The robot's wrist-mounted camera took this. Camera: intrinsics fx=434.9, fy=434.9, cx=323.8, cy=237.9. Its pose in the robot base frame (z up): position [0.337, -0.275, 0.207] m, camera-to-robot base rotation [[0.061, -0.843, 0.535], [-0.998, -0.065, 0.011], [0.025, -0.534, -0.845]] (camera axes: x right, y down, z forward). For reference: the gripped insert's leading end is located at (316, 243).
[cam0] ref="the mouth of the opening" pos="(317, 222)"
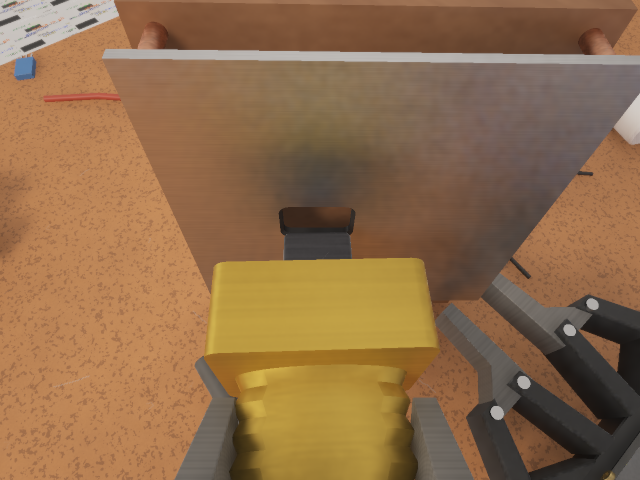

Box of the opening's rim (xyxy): [281, 209, 353, 235]
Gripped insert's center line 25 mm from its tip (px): (319, 322)
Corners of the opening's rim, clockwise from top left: (281, 209), (353, 209), (349, 235), (284, 235)
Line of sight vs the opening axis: 56°
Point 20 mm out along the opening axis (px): (317, 282)
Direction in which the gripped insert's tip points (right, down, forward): [-0.04, -0.85, 0.53]
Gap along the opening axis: 6 mm
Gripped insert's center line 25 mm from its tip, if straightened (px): (317, 322)
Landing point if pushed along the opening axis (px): (316, 226)
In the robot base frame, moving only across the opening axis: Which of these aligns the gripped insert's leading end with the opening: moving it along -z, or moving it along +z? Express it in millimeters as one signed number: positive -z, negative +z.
-2
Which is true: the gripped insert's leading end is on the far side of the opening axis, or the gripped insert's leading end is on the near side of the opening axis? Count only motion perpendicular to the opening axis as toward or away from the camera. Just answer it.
Far side
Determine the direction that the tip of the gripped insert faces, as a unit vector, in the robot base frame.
[0.99, 0.10, 0.00]
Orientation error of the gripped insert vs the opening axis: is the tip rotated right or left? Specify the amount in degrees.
Left, 1°
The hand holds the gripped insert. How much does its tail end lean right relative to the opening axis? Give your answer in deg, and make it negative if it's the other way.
1
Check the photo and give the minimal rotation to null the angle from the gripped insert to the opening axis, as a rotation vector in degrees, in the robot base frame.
[0, 0, -1]
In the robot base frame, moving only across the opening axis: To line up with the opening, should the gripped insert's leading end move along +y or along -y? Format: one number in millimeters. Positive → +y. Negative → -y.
0
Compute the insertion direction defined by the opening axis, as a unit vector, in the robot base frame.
[1.00, 0.08, 0.00]
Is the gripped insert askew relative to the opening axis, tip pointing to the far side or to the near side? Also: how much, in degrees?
0°
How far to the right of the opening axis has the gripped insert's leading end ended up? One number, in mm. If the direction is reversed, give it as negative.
0
